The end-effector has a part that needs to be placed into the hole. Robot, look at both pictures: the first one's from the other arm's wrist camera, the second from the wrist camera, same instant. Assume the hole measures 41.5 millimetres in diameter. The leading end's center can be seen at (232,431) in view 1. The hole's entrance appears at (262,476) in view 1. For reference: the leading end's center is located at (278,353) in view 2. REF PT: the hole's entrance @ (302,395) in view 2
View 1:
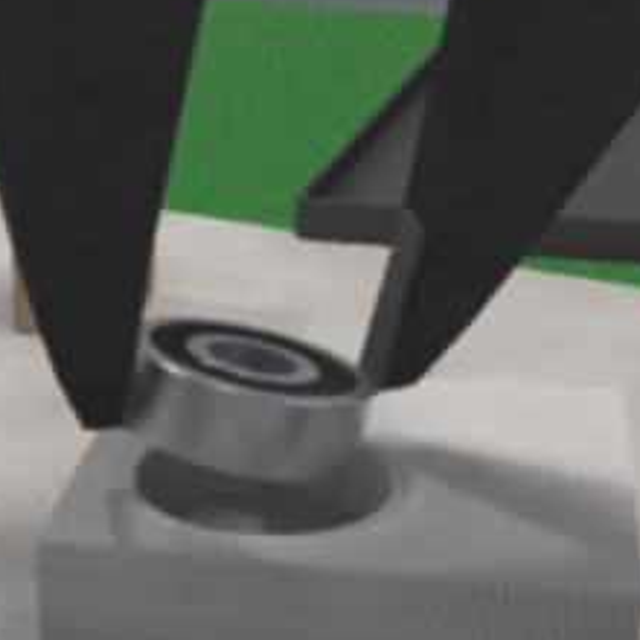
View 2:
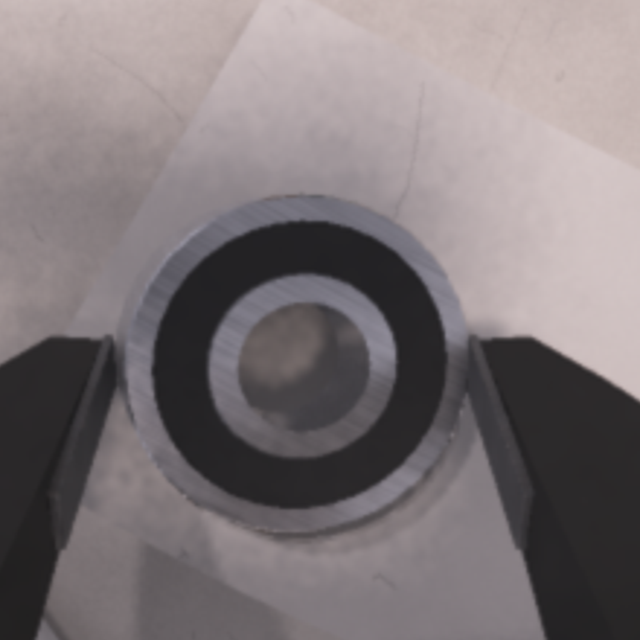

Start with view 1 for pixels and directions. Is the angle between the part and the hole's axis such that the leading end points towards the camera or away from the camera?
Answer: Towards
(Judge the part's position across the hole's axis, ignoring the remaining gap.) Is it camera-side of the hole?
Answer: No.
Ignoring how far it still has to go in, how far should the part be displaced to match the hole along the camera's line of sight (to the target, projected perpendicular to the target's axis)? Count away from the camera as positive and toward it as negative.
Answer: -5.0 mm
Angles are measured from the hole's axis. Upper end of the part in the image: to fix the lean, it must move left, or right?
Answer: left
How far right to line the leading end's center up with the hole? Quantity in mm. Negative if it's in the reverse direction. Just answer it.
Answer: 5.2
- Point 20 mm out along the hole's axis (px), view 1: (267,362)
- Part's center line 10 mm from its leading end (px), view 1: (248,374)
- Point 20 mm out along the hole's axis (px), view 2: (304,424)
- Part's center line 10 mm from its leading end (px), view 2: (298,364)
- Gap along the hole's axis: 5.8 mm
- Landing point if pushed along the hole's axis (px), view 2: (279,347)
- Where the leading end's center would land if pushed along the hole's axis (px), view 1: (231,463)
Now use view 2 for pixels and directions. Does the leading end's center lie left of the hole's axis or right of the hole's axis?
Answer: Left
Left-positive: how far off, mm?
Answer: 3.0 mm
